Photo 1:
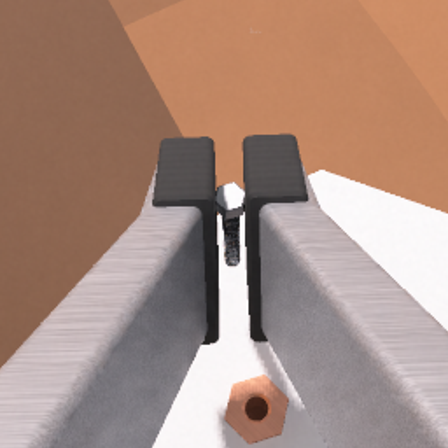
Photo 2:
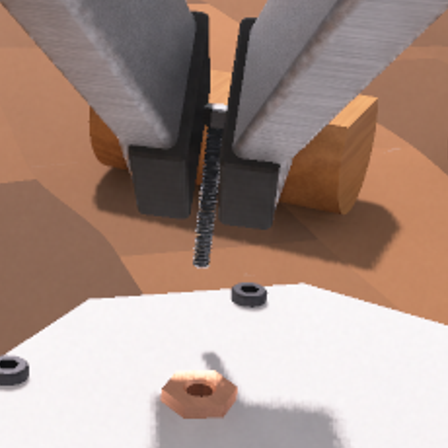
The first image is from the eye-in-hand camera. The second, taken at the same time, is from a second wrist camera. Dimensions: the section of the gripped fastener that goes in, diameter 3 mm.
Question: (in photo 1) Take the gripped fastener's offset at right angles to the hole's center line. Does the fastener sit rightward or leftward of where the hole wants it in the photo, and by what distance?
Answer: Leftward, 4 mm
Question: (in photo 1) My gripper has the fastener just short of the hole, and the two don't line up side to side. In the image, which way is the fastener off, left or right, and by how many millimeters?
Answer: Left, 4 mm
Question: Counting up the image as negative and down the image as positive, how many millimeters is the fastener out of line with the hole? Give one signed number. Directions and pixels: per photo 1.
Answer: -24 mm
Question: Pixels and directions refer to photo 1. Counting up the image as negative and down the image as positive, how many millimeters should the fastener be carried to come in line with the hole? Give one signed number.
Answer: +24 mm
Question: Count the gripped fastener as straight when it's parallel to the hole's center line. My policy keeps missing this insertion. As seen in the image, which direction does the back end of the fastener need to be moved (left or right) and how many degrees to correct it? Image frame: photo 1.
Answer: Left, 2 degrees
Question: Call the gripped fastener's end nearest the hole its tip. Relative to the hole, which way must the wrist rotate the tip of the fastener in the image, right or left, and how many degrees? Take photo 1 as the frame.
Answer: Right, 2 degrees
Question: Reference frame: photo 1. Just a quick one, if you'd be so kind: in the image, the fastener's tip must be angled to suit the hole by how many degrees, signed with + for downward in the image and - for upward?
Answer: -7°
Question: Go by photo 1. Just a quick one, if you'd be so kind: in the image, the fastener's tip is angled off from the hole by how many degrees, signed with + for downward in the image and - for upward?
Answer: +7°
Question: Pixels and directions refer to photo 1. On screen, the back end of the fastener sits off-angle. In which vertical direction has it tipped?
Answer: Up
